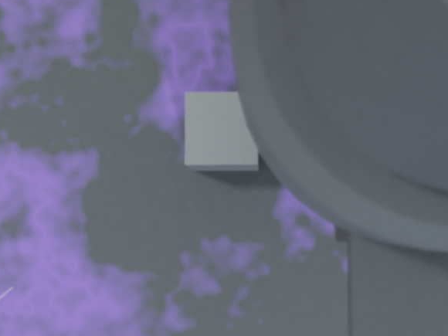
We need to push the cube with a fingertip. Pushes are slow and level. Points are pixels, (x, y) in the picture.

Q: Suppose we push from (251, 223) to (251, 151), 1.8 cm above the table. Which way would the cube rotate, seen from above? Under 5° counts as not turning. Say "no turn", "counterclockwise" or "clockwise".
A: counterclockwise
